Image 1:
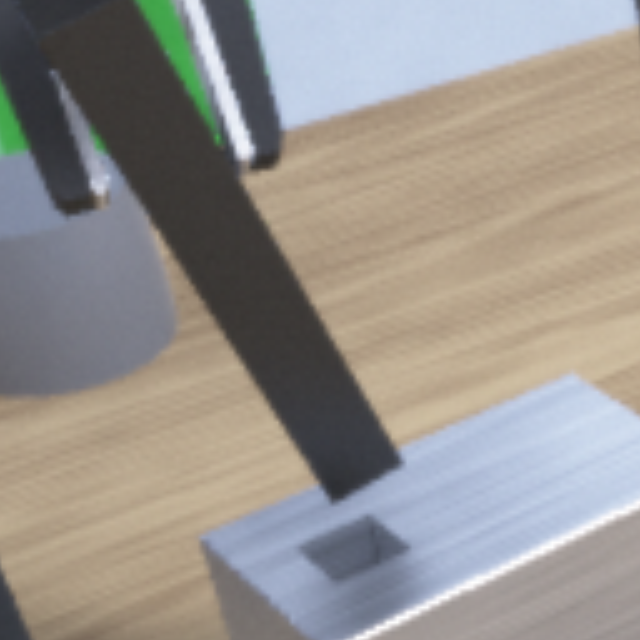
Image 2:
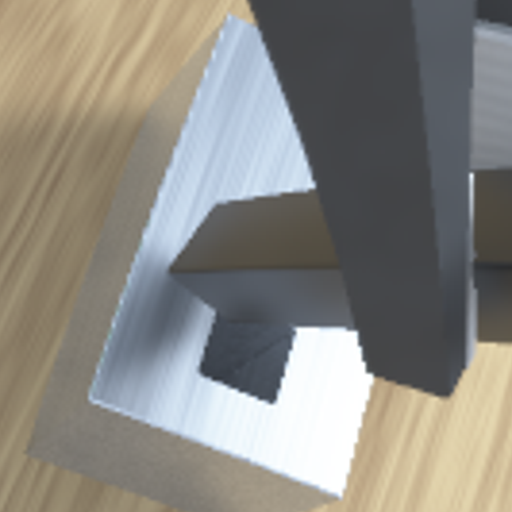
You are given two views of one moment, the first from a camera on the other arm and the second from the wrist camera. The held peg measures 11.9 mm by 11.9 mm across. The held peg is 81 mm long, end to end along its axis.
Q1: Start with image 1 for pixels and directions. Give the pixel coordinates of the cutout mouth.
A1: (353, 548)
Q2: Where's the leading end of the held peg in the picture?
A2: (355, 461)
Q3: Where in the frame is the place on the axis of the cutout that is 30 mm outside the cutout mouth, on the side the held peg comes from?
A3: (307, 363)
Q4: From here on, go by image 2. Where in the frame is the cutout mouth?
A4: (248, 350)
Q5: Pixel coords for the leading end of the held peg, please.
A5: (223, 262)
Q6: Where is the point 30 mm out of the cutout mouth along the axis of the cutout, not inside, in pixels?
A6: (353, 283)
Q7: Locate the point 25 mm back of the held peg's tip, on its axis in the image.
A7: (309, 259)
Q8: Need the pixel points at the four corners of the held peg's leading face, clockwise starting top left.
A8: (216, 200), (280, 254), (231, 324), (164, 272)
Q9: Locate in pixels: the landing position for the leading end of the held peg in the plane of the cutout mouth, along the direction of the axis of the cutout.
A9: (203, 279)
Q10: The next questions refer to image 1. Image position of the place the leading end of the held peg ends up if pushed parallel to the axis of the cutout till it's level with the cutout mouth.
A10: (365, 502)
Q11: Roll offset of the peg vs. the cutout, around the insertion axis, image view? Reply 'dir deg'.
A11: cw 12.3
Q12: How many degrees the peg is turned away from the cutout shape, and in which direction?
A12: 12.3° clockwise
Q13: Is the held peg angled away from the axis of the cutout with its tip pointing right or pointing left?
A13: right
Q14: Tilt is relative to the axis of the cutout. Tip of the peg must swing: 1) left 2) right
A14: 1
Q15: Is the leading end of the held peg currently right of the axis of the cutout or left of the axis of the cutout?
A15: right
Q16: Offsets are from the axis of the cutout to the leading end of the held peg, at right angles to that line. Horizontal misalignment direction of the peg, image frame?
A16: right
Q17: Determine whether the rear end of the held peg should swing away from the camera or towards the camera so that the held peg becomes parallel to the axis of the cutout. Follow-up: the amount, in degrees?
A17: away, 12.9°
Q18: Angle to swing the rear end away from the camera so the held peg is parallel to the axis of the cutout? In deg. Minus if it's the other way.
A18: 12.9
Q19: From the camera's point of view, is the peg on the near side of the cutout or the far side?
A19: The far side.
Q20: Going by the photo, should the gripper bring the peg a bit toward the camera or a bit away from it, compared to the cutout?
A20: A bit toward the camera, 11 mm.
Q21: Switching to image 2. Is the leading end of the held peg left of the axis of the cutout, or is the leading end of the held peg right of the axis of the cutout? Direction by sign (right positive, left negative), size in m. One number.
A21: -0.007
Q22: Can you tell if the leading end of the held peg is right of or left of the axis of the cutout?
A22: left
